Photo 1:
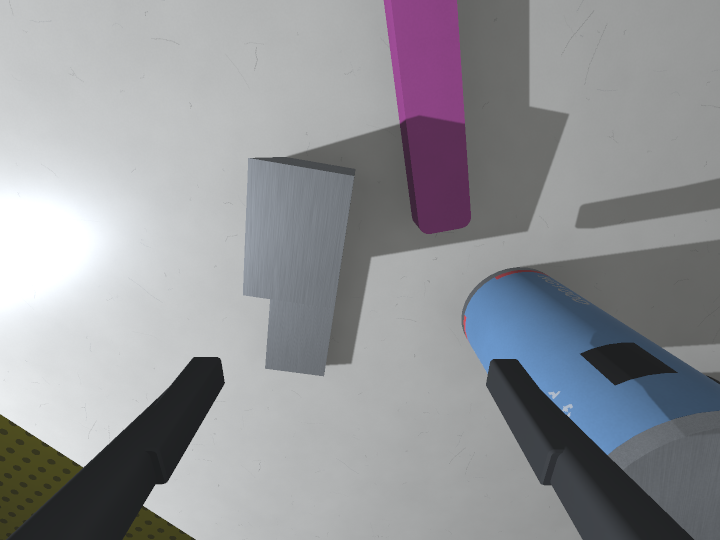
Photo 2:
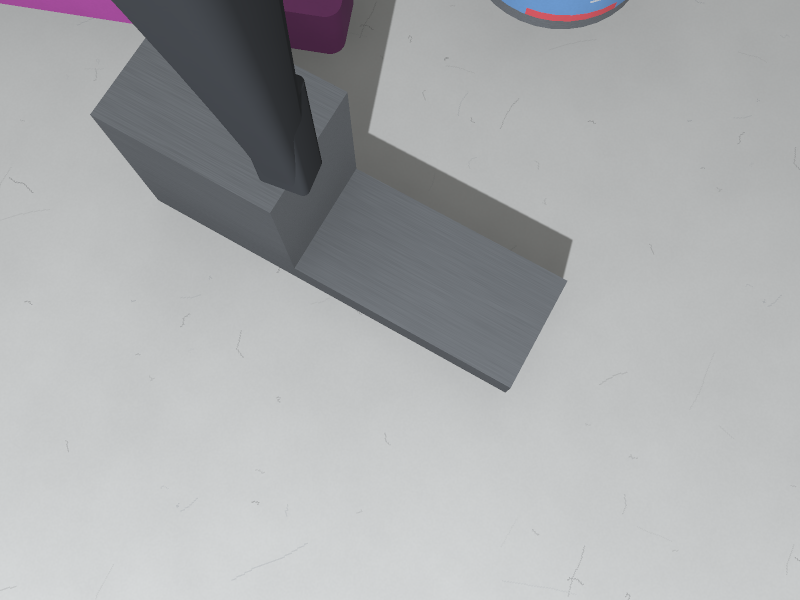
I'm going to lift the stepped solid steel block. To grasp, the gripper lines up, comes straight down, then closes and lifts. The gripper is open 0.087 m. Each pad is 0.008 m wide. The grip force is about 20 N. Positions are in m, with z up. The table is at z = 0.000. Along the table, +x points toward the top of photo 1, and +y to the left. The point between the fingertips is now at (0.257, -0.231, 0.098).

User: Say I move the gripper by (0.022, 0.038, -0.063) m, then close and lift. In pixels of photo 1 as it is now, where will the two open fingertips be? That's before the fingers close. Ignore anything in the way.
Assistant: (191, 251) and (368, 252)

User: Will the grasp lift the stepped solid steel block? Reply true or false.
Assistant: true

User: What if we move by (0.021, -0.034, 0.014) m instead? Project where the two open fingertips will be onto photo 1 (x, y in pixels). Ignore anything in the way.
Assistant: (318, 339) and (642, 341)

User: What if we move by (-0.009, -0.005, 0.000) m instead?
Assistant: (243, 393) and (499, 395)
